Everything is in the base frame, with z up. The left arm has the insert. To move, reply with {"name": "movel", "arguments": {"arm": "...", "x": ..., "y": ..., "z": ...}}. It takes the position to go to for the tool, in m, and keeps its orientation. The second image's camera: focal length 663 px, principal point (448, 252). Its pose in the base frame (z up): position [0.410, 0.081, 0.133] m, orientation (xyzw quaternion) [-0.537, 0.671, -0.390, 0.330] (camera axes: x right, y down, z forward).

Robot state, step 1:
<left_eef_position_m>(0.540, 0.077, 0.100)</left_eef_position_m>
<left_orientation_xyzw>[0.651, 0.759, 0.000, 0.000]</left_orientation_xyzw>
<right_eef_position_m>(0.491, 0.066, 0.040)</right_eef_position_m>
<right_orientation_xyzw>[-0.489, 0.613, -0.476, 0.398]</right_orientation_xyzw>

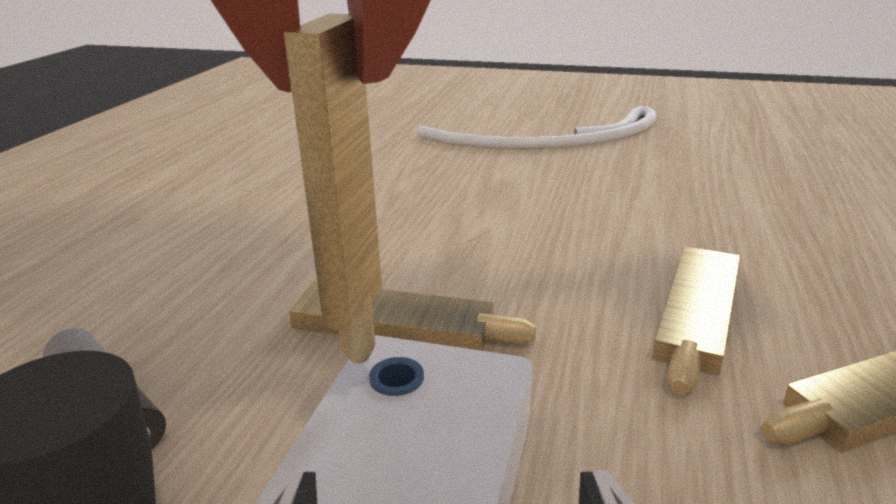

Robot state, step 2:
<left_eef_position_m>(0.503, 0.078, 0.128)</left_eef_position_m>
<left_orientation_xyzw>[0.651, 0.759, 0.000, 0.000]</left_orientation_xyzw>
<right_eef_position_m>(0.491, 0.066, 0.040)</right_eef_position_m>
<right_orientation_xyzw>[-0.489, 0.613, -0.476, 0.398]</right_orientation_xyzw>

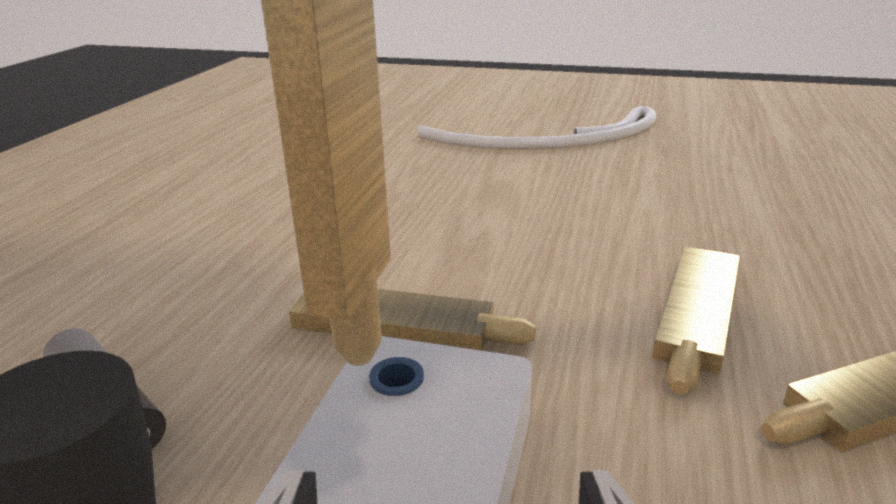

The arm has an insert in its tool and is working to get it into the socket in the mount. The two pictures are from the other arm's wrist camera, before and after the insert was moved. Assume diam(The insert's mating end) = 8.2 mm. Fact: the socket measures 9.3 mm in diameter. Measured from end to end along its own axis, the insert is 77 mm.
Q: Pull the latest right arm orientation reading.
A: [-0.489, 0.613, -0.476, 0.398]

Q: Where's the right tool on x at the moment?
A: 0.491
